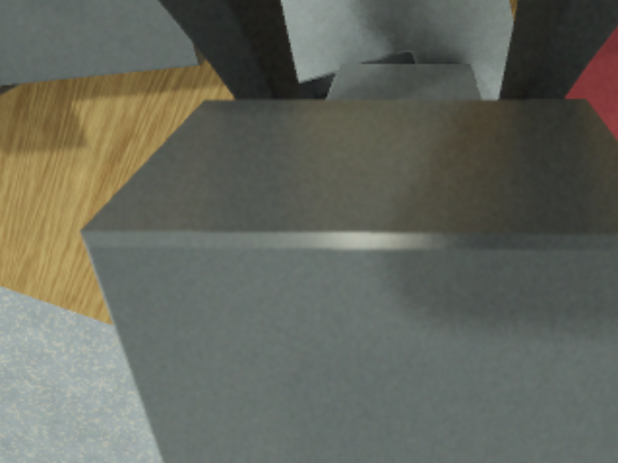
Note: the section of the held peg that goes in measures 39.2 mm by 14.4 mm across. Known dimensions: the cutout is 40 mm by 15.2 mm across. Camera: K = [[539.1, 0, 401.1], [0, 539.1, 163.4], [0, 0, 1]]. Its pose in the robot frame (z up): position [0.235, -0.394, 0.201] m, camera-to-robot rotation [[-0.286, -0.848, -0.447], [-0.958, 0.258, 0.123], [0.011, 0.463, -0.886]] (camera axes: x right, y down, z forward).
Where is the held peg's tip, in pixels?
[405, 87]
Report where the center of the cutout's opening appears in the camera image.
[355, 93]
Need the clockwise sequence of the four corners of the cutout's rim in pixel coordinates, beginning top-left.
[284, 89], [411, 51], [425, 98], [302, 133]
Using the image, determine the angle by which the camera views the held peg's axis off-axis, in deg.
20°
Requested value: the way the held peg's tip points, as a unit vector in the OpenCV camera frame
[0.03, -0.47, 0.88]
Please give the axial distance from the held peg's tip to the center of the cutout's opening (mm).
2.6 mm
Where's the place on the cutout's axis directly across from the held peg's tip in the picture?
[354, 96]
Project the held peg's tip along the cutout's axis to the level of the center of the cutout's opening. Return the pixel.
[405, 84]
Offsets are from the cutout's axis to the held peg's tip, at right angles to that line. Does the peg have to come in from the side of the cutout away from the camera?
No
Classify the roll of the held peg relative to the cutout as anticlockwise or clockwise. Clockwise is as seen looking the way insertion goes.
clockwise
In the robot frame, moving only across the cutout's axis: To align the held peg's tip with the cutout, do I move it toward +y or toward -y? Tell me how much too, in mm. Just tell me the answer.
+y, 15.5 mm
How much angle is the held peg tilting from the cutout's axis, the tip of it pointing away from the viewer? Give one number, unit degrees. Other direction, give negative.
-1
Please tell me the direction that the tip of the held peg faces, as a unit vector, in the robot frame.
[0.00, -0.04, -1.00]
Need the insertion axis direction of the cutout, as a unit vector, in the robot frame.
[0.00, 0.00, -1.00]
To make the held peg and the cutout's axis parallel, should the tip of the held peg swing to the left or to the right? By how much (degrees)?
left, 2°
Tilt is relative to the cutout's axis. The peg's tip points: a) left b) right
b
